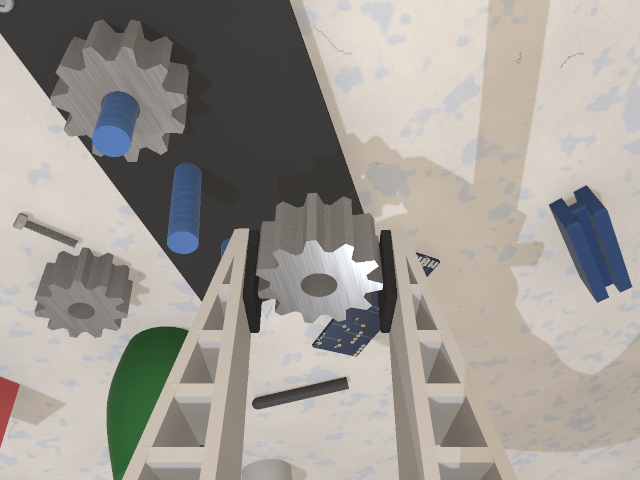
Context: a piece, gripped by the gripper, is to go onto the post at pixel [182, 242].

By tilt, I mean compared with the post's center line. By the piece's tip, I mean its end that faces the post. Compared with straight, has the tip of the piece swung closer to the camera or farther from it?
closer
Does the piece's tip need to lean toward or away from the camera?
It needs to lean away from the camera.
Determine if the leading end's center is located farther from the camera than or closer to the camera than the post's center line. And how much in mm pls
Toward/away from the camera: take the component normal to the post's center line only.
Closer, 2.1 mm
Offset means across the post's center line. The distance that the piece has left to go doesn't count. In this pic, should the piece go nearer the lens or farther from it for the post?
Farther
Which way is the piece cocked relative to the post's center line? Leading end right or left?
Right
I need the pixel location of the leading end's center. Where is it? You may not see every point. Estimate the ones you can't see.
(319, 237)
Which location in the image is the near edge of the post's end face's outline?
(180, 231)
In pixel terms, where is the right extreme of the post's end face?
(198, 241)
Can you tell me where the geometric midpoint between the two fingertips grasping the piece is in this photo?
(320, 249)
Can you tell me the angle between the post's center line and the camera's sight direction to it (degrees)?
42°
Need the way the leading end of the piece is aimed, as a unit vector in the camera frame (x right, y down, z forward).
[0.00, -0.71, 0.70]
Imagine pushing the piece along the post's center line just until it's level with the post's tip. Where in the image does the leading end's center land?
(317, 228)
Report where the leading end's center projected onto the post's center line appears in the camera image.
(182, 252)
